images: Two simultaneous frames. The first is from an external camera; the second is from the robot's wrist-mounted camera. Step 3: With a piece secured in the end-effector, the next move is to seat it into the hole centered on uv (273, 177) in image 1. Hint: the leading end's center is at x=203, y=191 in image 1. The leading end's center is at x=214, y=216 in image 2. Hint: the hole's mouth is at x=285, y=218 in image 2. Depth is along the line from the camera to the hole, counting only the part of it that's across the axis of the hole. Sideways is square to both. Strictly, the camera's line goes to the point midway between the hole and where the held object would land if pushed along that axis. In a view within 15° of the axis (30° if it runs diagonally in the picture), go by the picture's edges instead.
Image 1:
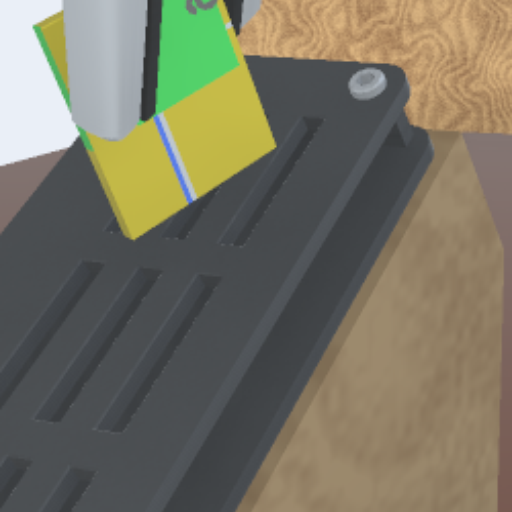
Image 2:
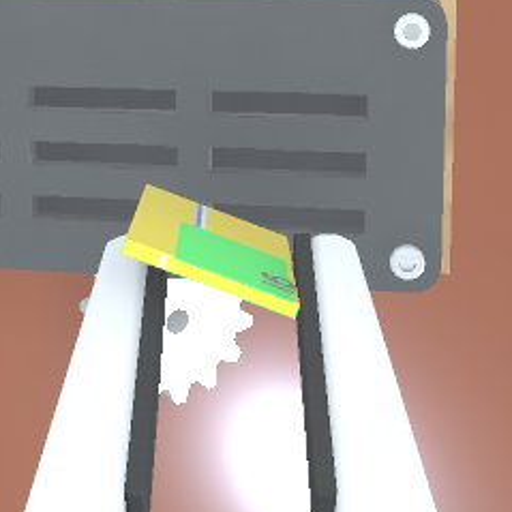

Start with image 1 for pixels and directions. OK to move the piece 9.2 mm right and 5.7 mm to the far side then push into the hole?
Not yet. Tilt the piece's back end 5° left and 9° to the near side, pivoting on its leading end. Twist it 21° counterclockwise, as seen from its back end. Then make that move, and slide it straight in.
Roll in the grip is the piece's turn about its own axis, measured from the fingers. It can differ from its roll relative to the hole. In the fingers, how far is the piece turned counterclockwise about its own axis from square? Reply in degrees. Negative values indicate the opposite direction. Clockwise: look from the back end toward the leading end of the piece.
-21
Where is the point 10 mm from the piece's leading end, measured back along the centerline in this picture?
x=178, y=129
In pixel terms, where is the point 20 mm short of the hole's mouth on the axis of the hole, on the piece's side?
x=222, y=72
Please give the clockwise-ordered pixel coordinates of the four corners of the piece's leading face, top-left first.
x=124, y=237, x=268, y=144, x=276, y=147, x=133, y=241
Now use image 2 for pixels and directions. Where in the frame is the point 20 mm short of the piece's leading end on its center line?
x=212, y=252
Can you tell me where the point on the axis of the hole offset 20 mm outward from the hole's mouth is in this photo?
x=270, y=260
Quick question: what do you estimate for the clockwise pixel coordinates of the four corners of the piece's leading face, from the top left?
x=146, y=183, x=286, y=236, x=281, y=248, x=142, y=195
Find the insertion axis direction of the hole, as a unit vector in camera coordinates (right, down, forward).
[0.17, -0.13, 0.98]
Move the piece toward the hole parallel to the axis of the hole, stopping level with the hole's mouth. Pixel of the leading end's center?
x=222, y=202
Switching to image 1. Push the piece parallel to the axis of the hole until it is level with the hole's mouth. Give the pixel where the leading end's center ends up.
x=223, y=229
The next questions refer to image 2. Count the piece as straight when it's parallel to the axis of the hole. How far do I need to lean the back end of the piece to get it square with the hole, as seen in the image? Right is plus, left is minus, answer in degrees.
-7°
